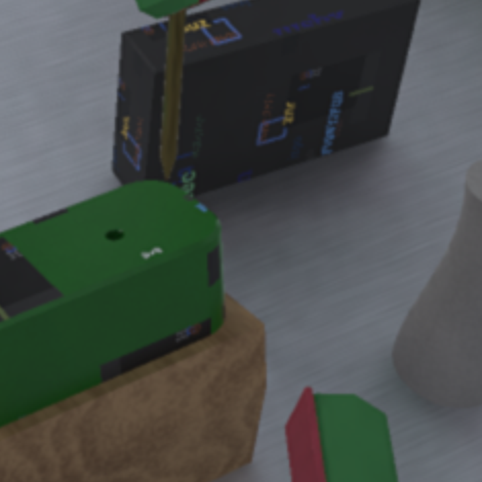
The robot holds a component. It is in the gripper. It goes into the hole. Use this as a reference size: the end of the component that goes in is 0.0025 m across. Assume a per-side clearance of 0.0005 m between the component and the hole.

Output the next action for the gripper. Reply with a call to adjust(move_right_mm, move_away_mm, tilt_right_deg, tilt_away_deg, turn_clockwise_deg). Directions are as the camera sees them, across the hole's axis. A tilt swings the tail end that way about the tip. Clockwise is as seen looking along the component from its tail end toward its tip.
adjust(-8.9, 27.6, -8, -12, 0)
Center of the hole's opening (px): (114, 234)
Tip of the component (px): (166, 179)
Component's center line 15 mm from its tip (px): (173, 80)
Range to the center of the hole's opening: 24.1 cm
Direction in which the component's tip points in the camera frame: [-0.03, 0.96, 0.27]
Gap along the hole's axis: 27 mm
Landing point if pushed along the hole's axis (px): (177, 327)
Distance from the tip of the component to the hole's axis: 29 mm
